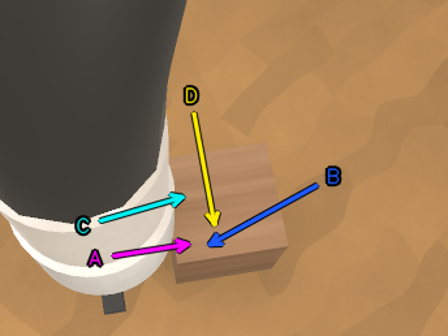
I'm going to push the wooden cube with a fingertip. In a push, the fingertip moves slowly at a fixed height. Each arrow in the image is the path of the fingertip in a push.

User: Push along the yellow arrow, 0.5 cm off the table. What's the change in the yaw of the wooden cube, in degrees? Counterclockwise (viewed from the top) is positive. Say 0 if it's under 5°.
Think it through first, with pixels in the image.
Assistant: The push goes from (194, 113) to (214, 224).
In the image, it goes mostly down.
The center of mass is at (218, 217). Projected to the push's height, it's at (215, 228).
The push's line passes through the center of mass.
Pushing down, through the center of mass, slides it with almost no turn.
Answer: 0
